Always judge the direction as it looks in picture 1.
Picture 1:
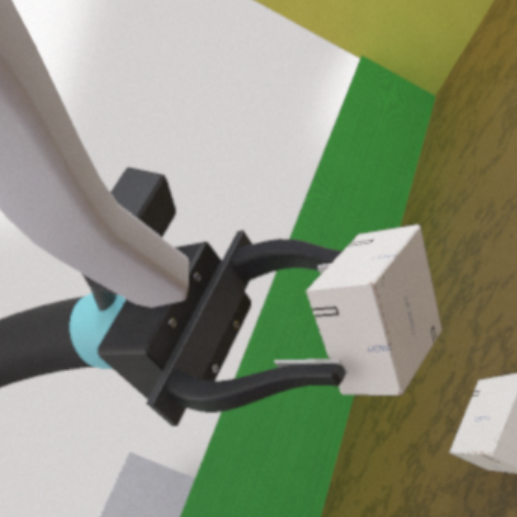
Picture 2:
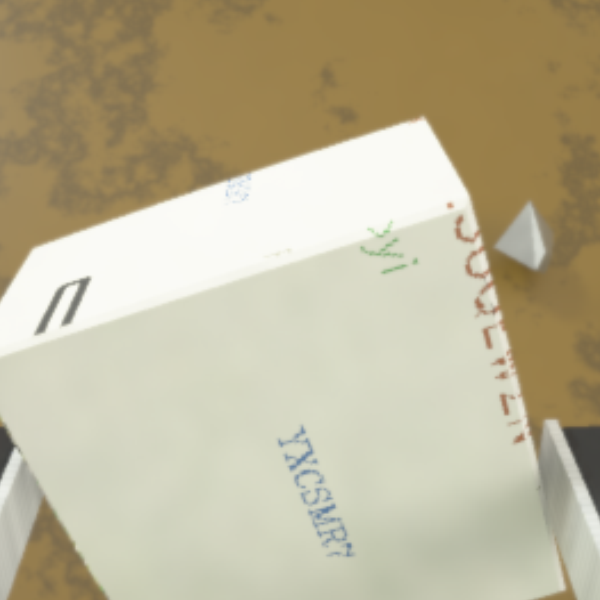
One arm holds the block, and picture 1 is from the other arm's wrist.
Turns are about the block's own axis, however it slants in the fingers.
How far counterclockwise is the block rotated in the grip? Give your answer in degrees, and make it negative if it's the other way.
-19

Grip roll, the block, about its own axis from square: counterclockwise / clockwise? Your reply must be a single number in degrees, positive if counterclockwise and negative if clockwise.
-19

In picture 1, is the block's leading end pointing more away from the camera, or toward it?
toward
